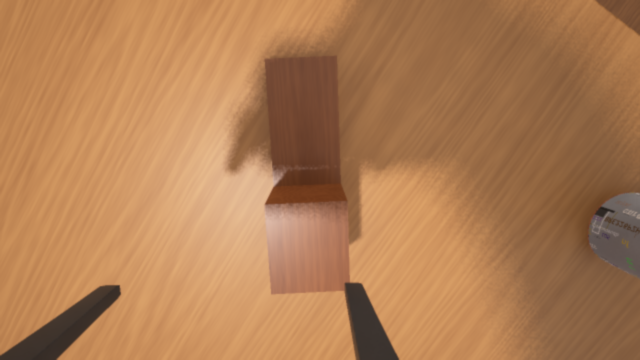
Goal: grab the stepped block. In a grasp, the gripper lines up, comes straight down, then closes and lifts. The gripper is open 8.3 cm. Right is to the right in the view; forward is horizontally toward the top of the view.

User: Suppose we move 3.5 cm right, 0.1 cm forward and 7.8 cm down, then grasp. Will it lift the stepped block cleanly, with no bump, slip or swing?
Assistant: Yes.

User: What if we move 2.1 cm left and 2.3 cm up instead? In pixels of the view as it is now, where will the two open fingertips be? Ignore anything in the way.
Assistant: (8, 329) and (283, 326)
